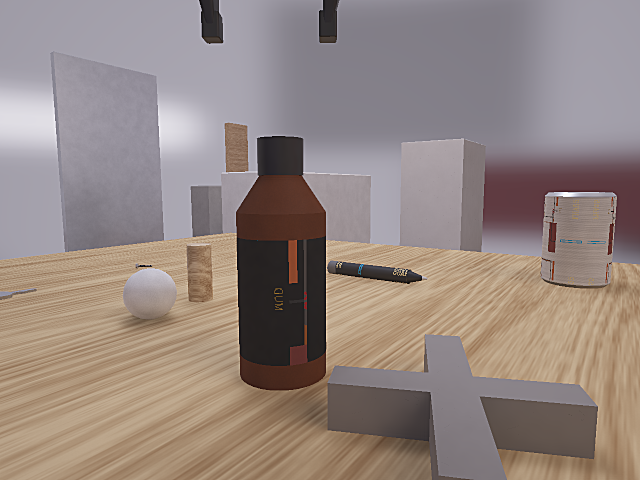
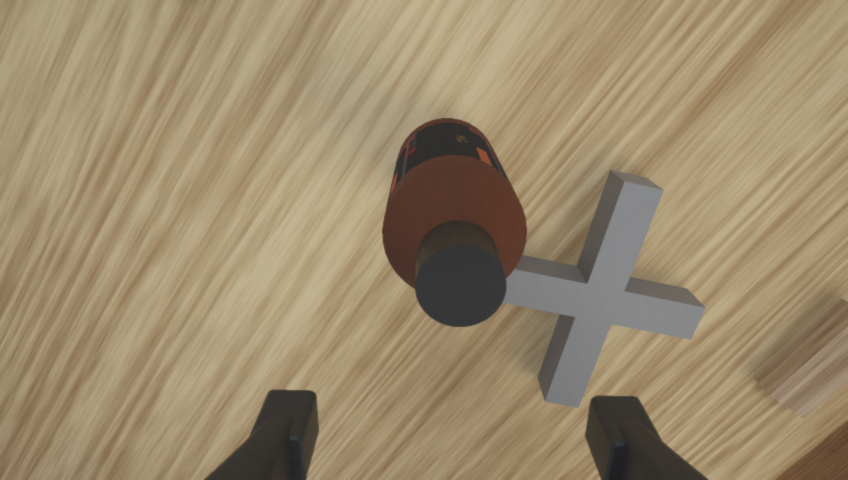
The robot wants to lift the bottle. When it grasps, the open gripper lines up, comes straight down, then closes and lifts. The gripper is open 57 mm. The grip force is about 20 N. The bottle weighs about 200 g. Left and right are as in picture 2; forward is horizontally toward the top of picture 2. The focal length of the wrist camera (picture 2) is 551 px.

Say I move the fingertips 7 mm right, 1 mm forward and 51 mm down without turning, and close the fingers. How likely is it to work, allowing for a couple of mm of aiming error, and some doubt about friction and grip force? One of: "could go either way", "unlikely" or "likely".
unlikely

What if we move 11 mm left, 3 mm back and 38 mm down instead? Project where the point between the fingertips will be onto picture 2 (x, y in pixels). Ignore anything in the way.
(408, 333)

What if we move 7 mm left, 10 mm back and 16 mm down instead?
(422, 406)
